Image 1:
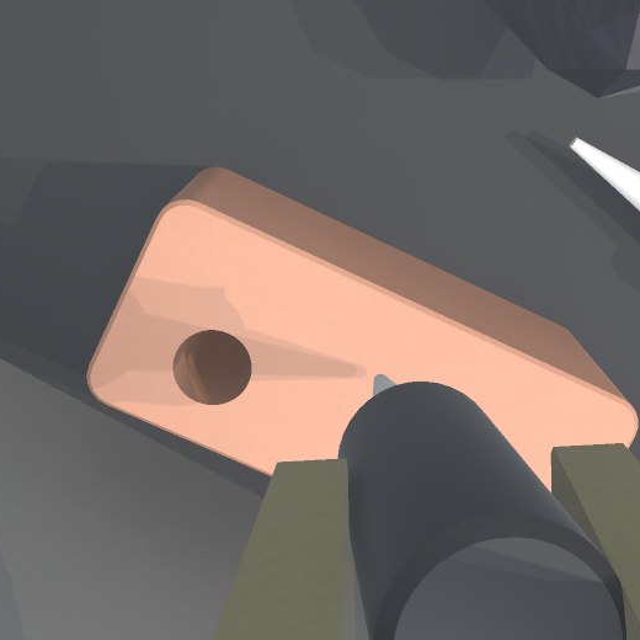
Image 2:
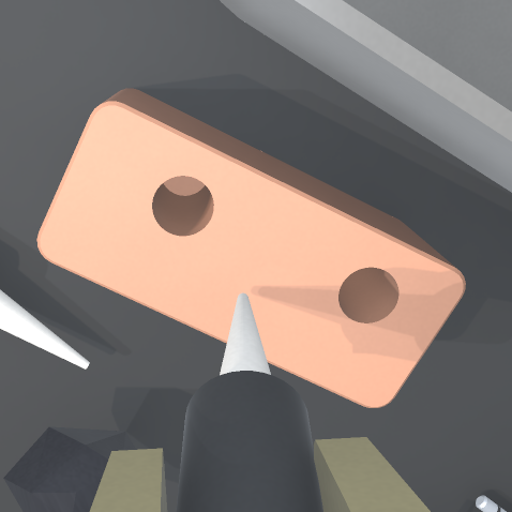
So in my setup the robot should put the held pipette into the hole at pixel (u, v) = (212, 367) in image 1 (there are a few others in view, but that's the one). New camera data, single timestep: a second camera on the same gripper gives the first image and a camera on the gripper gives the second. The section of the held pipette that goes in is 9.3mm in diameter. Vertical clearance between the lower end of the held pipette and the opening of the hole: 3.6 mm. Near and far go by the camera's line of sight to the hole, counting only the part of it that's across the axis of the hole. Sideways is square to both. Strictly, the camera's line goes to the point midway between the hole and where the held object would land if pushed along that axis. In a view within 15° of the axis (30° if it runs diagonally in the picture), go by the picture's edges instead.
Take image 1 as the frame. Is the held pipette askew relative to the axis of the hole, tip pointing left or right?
Left
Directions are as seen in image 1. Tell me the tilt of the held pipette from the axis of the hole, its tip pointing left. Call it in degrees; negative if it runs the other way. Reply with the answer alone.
2
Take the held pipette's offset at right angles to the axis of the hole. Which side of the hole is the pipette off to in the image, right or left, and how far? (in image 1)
Right, 22.6 mm
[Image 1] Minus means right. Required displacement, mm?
22.6 mm
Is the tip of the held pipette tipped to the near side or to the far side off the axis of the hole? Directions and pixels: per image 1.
Far side
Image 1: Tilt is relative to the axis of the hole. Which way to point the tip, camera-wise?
Toward the camera.
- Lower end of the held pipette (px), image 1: [380, 380]
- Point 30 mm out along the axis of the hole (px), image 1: [175, 469]
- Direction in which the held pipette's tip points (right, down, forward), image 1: [-0.09, -0.04, 1.00]
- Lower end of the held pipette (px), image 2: [242, 297]
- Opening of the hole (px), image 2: [368, 295]
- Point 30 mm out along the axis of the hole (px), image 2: [424, 375]
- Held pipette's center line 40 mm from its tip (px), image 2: [247, 457]
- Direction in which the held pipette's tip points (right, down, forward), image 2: [0.08, -0.42, 0.90]
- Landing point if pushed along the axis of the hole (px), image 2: [241, 290]
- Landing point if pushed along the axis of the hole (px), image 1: [379, 371]
